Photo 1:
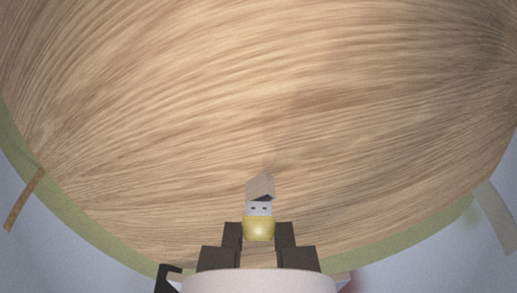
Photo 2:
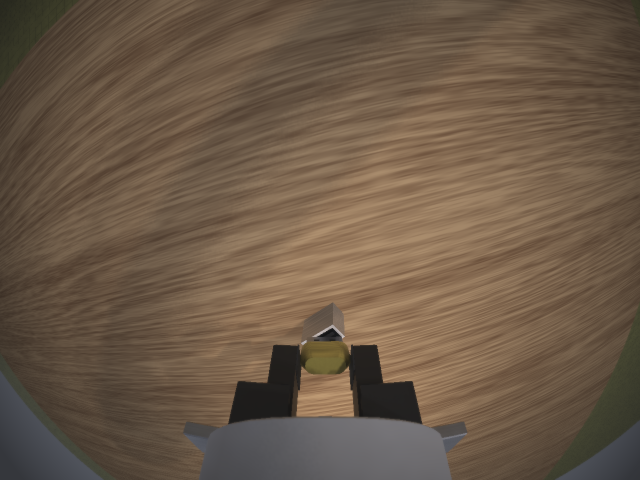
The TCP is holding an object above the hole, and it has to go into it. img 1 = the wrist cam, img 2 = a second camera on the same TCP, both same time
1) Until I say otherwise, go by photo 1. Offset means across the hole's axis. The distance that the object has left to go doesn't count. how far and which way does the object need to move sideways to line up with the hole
1.0 mm right

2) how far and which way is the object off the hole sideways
1.0 mm left

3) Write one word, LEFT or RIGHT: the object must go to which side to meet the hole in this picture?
RIGHT

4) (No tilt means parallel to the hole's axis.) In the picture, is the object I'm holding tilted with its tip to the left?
No

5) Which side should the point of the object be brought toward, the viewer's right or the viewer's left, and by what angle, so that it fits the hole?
The viewer's left, 3°

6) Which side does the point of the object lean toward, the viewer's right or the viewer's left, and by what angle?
The viewer's right, 3°

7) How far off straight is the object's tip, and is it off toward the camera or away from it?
19°, toward the camera

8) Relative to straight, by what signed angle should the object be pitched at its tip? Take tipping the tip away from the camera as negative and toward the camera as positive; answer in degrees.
-19°
